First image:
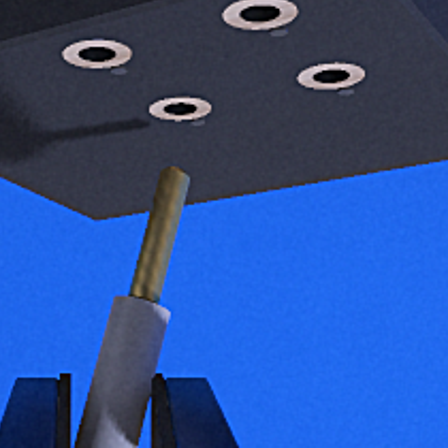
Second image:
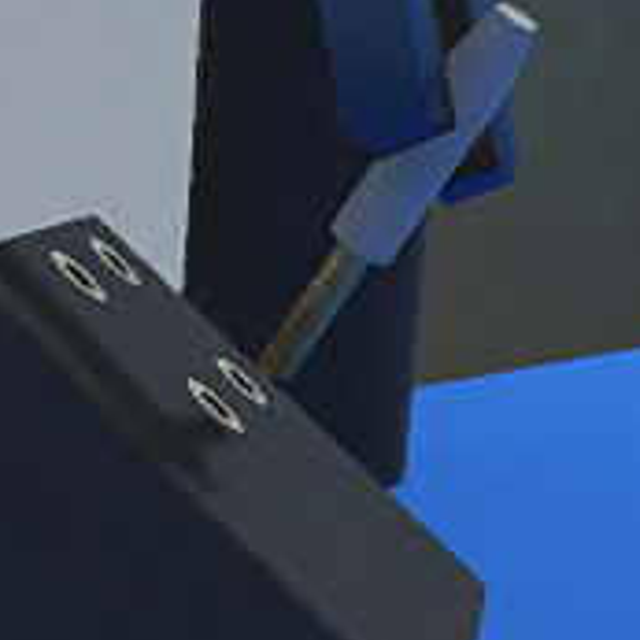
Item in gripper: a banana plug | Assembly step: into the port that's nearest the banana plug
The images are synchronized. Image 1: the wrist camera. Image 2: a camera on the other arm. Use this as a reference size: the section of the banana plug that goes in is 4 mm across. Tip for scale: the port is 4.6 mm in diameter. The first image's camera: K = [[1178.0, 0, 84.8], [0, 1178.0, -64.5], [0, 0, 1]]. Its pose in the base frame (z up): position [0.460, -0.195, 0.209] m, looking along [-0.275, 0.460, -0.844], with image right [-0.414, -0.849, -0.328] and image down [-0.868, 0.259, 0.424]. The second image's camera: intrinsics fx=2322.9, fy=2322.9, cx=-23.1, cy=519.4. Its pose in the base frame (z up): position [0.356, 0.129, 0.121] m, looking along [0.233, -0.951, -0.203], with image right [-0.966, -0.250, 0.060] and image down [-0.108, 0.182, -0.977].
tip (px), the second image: [272, 371]
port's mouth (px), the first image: [180, 108]

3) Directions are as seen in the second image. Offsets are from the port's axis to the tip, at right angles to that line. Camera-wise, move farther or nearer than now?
Farther

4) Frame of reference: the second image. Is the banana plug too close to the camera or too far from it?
Too close
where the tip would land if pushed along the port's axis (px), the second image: [225, 420]
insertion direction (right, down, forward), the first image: [0.00, -0.87, 0.49]

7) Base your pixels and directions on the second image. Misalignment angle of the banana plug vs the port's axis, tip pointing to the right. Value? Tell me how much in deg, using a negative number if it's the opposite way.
+8

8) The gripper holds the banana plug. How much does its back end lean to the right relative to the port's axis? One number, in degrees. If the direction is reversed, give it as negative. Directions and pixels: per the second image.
-8
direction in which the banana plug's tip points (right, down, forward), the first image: [0.28, -0.84, 0.47]
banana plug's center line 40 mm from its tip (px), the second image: [478, 72]
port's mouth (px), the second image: [214, 405]
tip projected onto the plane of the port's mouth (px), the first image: [174, 116]

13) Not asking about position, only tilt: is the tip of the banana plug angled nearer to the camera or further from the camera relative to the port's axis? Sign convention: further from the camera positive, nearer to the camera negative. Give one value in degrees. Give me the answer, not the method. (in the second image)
+14

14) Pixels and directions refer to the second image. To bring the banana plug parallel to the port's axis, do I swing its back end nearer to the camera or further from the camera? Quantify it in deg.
further, 14°

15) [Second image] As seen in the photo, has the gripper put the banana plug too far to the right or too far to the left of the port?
It has put it too far to the right.

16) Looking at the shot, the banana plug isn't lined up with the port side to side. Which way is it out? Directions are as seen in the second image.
Right
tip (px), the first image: [176, 170]
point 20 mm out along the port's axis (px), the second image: [338, 275]
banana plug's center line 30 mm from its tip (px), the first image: [116, 404]
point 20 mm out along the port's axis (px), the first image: [186, 260]
